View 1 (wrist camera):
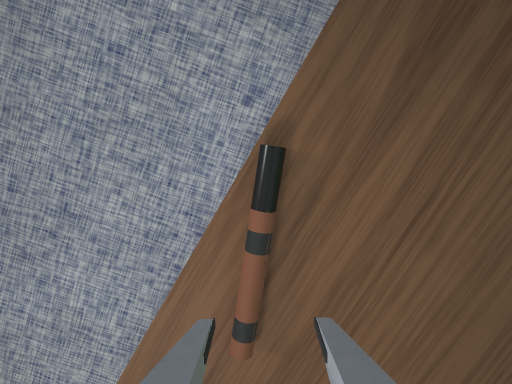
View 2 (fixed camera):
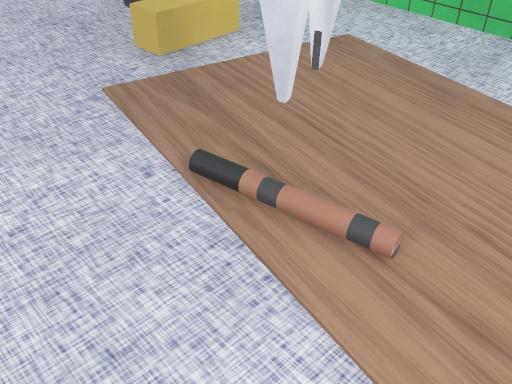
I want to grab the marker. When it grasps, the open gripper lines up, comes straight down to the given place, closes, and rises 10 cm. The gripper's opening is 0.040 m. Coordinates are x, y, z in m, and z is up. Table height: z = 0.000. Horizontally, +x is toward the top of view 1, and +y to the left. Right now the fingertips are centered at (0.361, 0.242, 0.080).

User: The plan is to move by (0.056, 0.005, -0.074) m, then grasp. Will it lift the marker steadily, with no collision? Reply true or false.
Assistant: true

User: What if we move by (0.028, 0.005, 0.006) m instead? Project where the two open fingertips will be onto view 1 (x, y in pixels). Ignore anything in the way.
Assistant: (198, 261) and (305, 259)

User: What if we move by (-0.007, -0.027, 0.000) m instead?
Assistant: (281, 338) and (380, 337)

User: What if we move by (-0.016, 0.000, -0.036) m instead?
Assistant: (226, 312) and (301, 310)

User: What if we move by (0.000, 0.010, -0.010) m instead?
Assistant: (197, 308) and (287, 307)

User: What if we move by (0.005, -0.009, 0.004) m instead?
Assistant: (236, 317) and (338, 316)

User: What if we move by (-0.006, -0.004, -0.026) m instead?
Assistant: (232, 303) and (313, 302)
